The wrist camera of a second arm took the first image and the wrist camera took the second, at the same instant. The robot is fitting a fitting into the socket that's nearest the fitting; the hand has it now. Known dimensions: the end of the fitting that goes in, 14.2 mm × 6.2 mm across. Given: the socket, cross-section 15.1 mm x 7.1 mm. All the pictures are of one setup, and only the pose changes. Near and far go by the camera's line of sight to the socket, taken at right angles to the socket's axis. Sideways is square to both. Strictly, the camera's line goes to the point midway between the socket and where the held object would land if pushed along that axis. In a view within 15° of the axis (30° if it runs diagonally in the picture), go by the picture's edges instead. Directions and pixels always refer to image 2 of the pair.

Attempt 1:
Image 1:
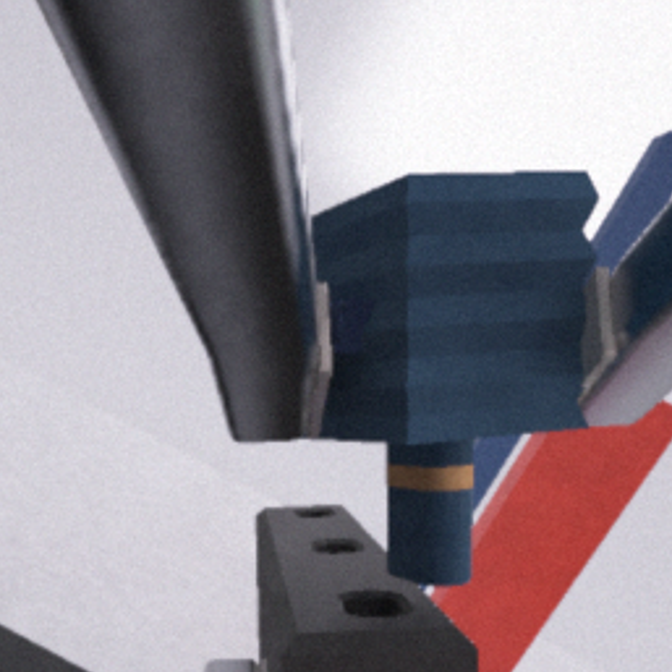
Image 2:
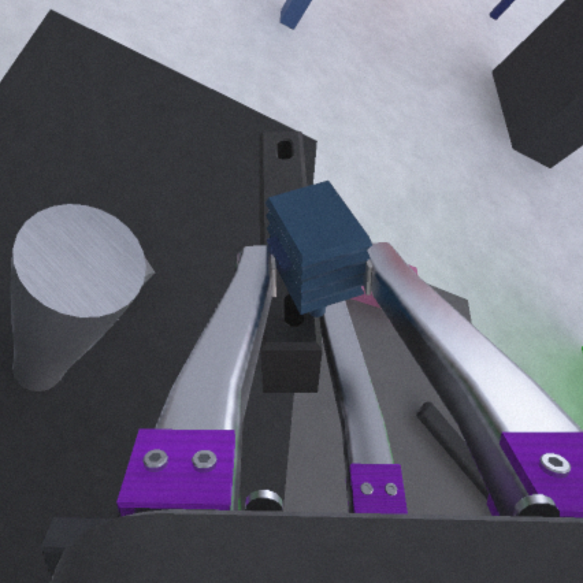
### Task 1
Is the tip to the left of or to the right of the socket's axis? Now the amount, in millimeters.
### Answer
right, 6.6 mm
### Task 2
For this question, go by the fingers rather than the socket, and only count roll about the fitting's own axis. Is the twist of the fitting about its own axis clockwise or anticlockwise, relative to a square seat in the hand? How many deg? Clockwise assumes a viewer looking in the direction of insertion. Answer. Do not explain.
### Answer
anticlockwise, 20°
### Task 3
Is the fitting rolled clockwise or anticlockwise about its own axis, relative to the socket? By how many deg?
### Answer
anticlockwise, 20°
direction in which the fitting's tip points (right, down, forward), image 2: [0.11, 0.64, 0.76]

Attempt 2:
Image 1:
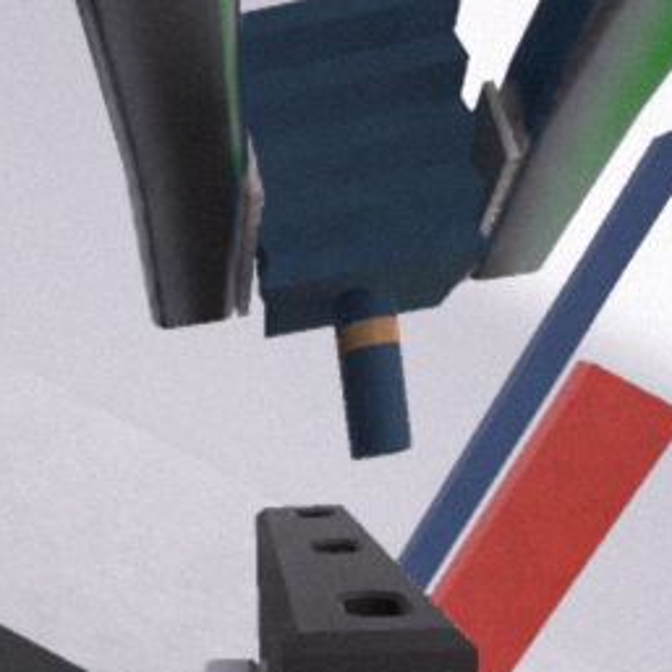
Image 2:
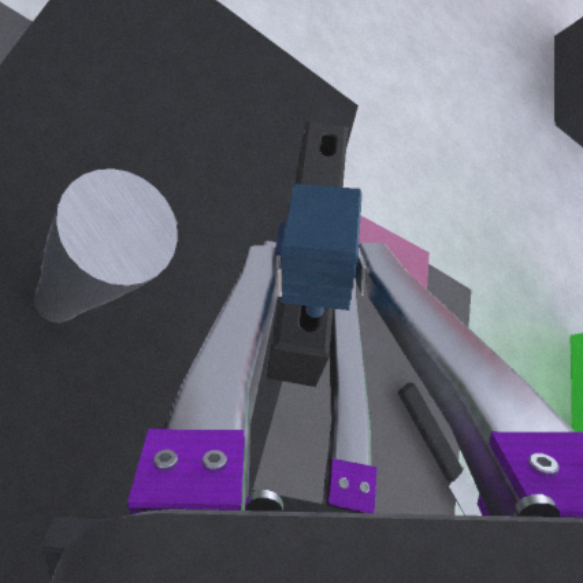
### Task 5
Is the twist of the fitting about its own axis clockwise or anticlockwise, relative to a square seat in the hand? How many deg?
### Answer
clockwise, 10°
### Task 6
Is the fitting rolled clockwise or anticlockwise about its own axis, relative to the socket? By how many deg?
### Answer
clockwise, 1°
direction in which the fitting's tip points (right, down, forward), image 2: [0.09, 0.64, 0.76]

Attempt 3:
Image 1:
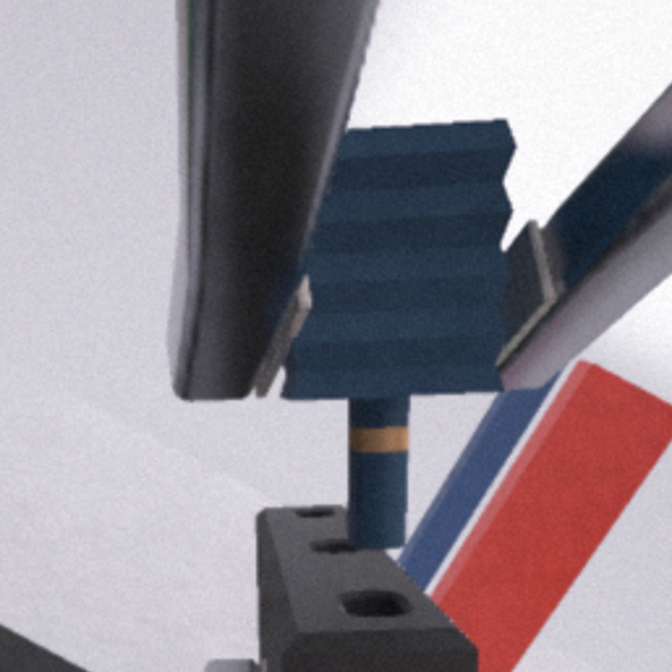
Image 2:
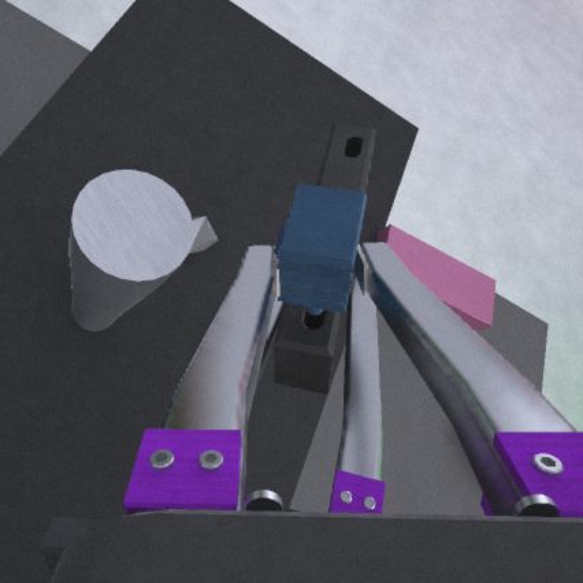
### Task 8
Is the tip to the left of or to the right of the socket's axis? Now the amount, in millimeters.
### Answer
right, 0.2 mm
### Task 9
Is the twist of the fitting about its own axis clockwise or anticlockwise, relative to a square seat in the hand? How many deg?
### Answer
clockwise, 15°
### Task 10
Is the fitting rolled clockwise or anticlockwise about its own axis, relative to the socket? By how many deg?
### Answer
0°
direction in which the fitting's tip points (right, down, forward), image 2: [0.10, 0.59, 0.80]

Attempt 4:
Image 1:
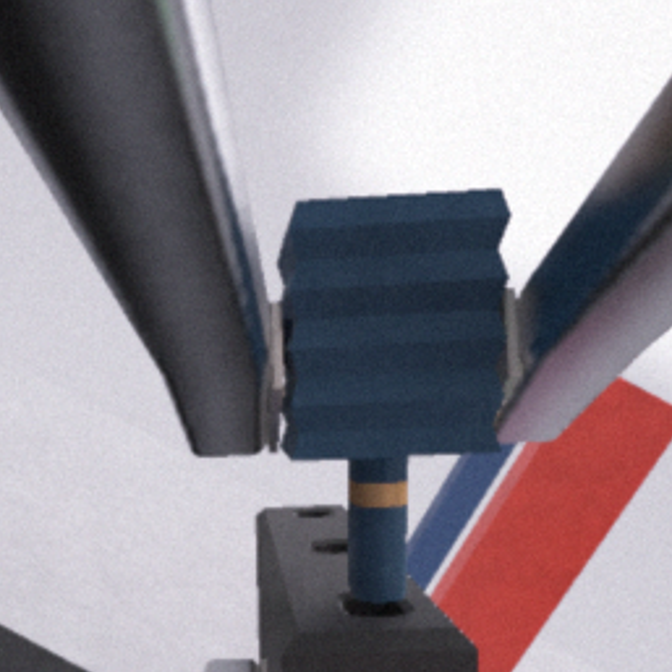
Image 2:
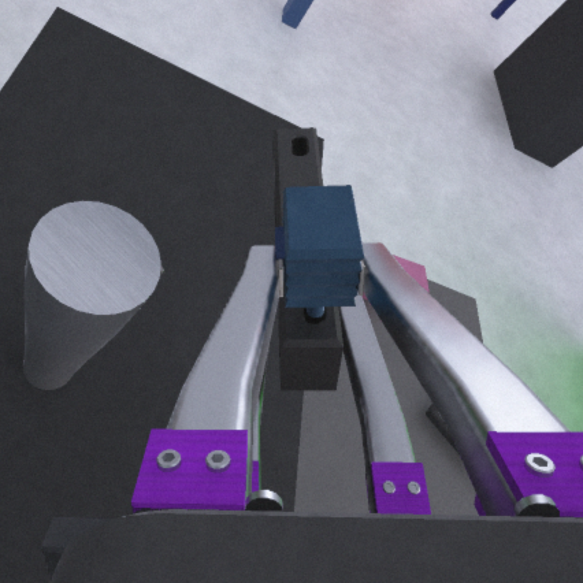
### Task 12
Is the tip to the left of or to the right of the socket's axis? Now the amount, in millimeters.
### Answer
right, 0.2 mm
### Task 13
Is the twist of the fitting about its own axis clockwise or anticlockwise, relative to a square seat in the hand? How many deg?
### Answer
0°
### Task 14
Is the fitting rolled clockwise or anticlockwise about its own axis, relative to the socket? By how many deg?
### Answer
0°
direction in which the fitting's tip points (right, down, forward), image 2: [0.09, 0.64, 0.76]

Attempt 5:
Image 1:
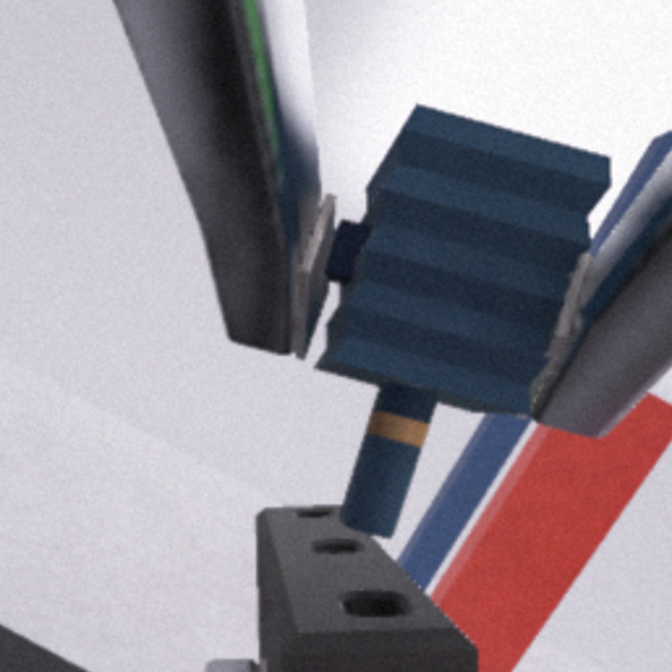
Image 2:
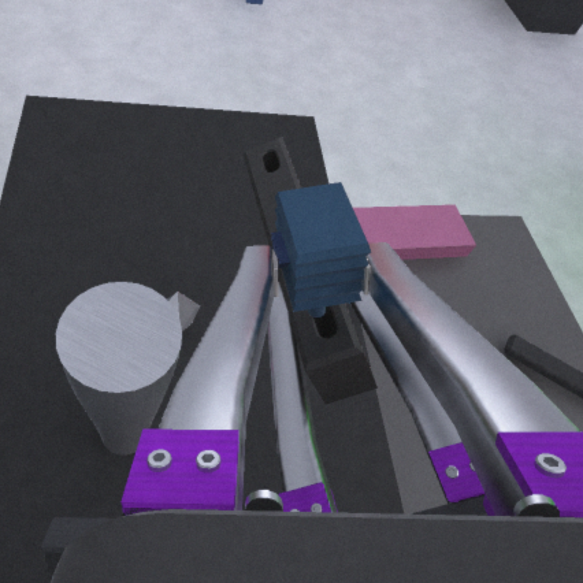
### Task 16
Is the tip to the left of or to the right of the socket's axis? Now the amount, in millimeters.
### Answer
left, 0.6 mm
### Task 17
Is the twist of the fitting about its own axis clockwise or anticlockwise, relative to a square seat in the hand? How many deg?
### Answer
anticlockwise, 10°
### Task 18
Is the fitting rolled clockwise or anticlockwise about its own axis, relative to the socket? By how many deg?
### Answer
clockwise, 1°
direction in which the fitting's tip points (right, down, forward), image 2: [0.09, 0.64, 0.76]
